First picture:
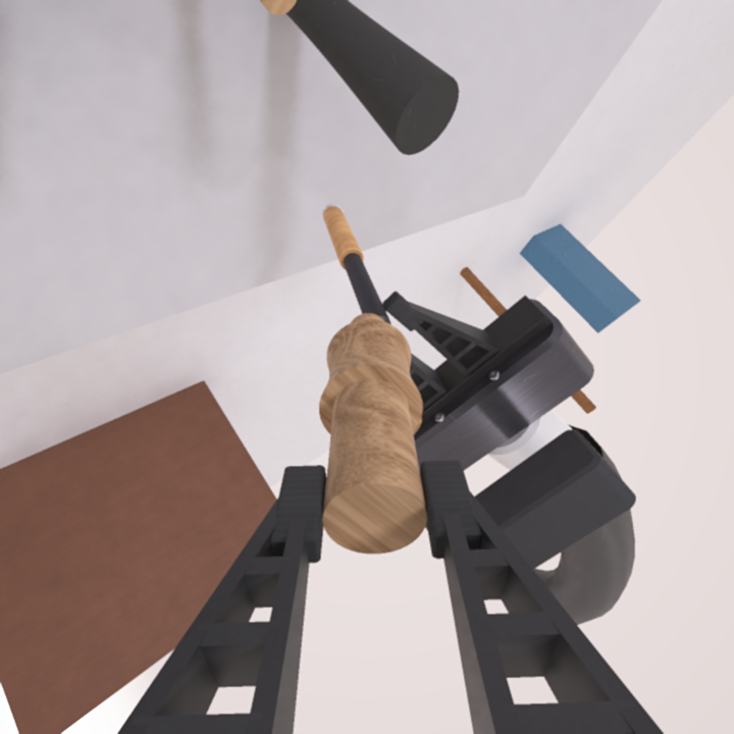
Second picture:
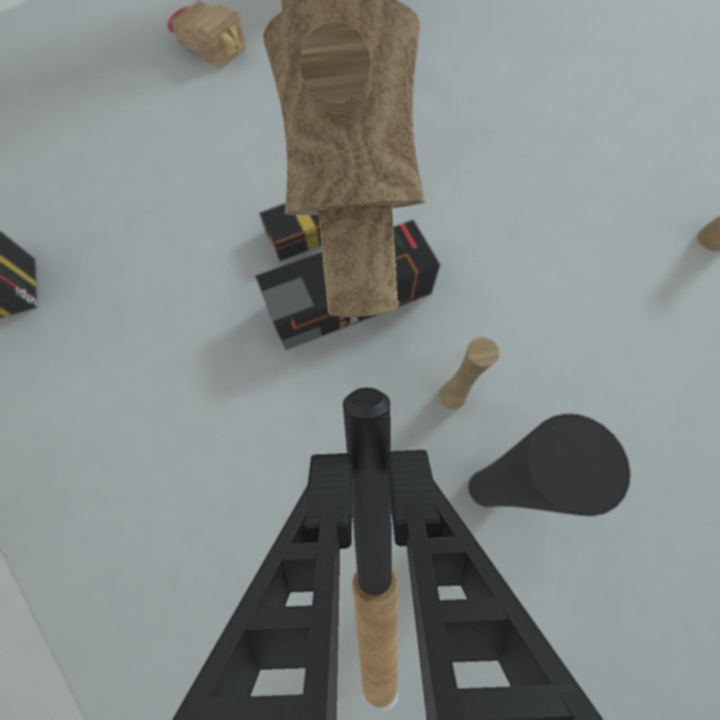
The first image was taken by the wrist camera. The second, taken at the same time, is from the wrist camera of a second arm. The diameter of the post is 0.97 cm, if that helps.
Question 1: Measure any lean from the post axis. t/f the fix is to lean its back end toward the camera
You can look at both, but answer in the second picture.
true
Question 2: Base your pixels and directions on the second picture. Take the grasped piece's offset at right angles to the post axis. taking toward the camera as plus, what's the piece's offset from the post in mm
-11.9 mm
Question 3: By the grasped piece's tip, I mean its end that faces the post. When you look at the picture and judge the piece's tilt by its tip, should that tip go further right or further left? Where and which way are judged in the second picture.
The tip should go further left.
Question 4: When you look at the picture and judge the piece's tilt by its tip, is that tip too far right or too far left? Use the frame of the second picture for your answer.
The tip is too far right.
